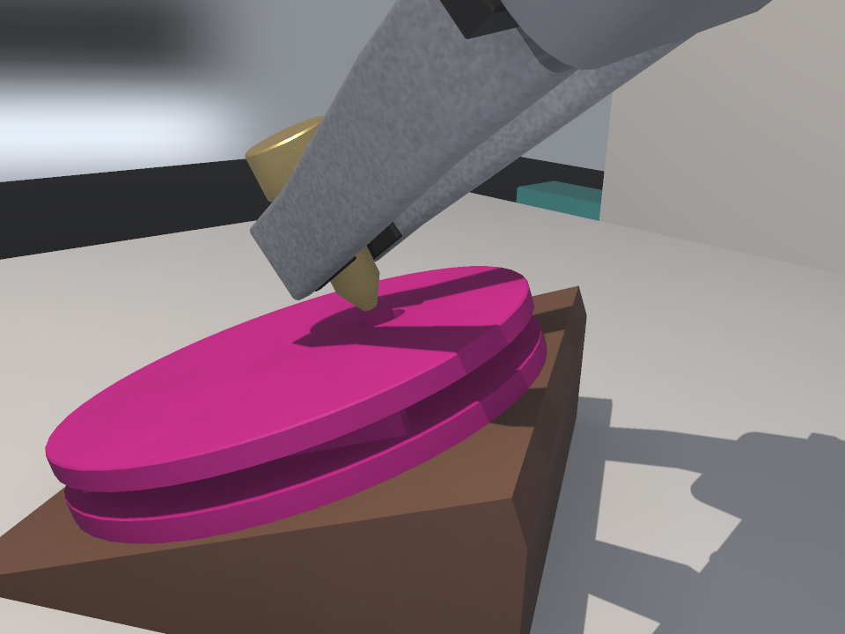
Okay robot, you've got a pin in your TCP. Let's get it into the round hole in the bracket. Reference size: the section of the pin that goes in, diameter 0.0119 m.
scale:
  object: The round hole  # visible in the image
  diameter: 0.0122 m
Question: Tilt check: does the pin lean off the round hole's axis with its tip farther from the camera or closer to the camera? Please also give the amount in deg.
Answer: Farther, 8°
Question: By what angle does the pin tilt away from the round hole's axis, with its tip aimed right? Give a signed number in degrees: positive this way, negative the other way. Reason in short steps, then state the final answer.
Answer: Tip at (370, 306)
30 mm back along its center line: (316, 199)
If it were straight, that would be at (331, 191)
The difference has a component of 17.0 px left
At about 4.19 px/mm, that's 17.0 / 4.19 = 4.1 mm
Its rear end leans asin(4.1 / 30) = 8° that way, so its tip points right
Answer: 8
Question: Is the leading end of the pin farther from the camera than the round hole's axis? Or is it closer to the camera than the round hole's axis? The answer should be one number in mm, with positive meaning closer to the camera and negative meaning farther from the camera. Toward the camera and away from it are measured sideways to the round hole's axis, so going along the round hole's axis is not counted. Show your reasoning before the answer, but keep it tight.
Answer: Tip at (370, 306), round hole at (381, 318)
Gap along the axis ≈ 3.3 mm
Pushed straight in, it lands at (374, 319)
Its miss has a component of 1.4 px farther from the camera
Scale that way ≈ 0.87 px/mm
Offset = 1.4 / 0.87 = 1.6 mm
Answer: -1.6
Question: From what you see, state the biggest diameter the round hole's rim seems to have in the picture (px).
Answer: 49 px
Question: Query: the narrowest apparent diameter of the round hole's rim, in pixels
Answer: 11 px
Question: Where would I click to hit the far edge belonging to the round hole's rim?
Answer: (379, 313)
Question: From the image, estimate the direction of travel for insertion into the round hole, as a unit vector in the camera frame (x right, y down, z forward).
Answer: [0.29, 0.93, 0.23]
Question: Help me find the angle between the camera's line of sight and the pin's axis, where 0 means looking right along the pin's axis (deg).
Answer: 71°
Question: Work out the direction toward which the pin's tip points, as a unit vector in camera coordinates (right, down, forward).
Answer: [0.40, 0.84, 0.36]
